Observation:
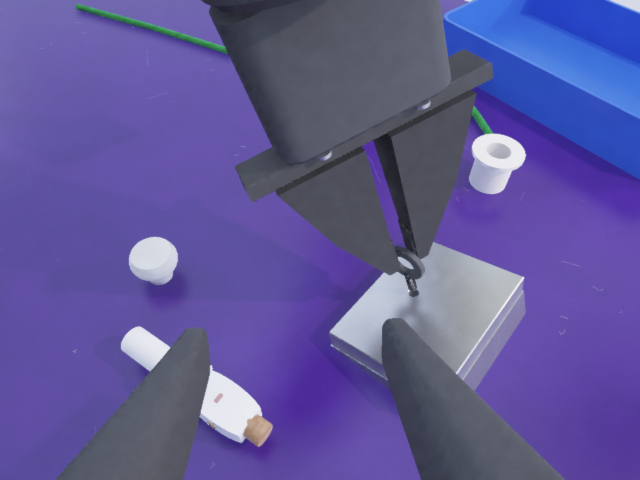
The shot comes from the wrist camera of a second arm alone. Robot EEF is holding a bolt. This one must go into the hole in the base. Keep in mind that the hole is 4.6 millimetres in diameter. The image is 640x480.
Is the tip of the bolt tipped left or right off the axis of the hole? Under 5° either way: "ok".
Right
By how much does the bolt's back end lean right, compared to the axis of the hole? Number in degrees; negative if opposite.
-7.5
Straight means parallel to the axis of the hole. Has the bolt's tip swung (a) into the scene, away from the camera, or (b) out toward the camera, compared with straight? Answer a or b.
a
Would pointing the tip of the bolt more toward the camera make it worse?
No
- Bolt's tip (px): (412, 288)
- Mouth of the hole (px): (413, 292)
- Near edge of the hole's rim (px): (413, 296)
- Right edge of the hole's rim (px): (418, 292)
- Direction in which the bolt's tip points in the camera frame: [0.31, 0.67, 0.67]
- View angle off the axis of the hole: 40.6°
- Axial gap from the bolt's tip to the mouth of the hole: 3 mm
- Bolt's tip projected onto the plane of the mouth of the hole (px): (413, 292)
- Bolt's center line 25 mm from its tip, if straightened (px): (409, 247)
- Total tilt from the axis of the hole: 8.2°
